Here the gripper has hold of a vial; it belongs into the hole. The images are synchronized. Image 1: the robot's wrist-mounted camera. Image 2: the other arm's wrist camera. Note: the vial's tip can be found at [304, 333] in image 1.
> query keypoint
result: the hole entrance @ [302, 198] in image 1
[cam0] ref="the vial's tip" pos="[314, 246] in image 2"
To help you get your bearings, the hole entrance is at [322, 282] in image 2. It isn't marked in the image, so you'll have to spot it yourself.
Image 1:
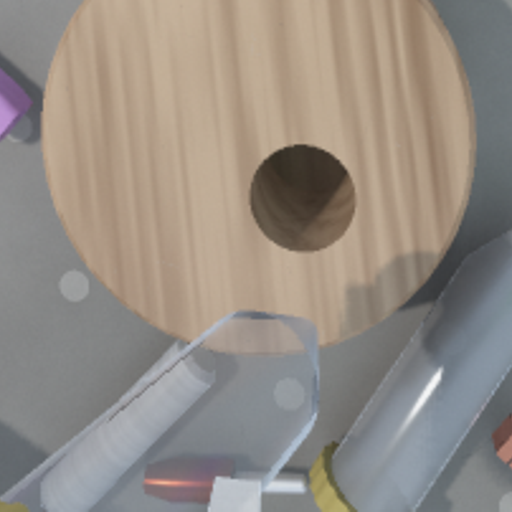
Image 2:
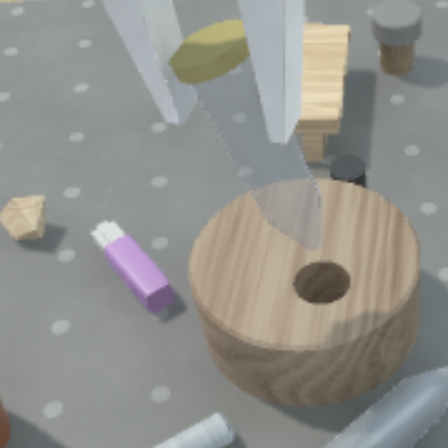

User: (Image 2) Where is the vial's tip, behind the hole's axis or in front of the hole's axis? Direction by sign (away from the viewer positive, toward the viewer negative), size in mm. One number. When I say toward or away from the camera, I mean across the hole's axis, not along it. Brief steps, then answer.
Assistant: Image 2: tip at [314, 246], hole at [322, 282]
Image 1: tip at [304, 333], hole at [302, 198]
Let g be the gap along the axis, d the offset away from image 2's camera, and s the offset to the right in image 2
s ≈ -1.5 mm
In image 2 it looks 12.9 mm out along the axis: 0.66 g + 0.75 d = 12.9
In image 1 it looks 21.3 mm out along the axis: 0.35 g - 0.83 d - 0.45 s = 21.3
Solving: g = 32.3 mm, d = -11.2 mm
Answer: -11.2

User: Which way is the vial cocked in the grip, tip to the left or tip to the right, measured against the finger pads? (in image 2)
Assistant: right

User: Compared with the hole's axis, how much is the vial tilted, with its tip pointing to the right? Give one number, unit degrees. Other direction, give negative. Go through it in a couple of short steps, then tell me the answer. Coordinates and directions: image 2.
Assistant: Tip at [314, 246]
50 mm back along its center line: [253, 130]
If it were straight, that would be at [301, 135]
The difference has a component of 48.2 px to the left
At about 3.21 px/mm, that's 48.2 / 3.21 = 15.0 mm
Its back end leans asin(15.0 / 50) = 17° that way, so its tip points to the right
Answer: 17

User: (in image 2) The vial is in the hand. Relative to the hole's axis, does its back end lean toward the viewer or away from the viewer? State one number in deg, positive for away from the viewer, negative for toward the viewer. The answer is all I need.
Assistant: 10
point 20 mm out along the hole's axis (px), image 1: [296, 237]
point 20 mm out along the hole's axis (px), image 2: [318, 247]
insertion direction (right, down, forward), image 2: [0.02, 0.64, 0.77]
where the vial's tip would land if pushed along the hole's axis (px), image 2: [320, 305]
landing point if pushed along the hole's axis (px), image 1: [313, 253]
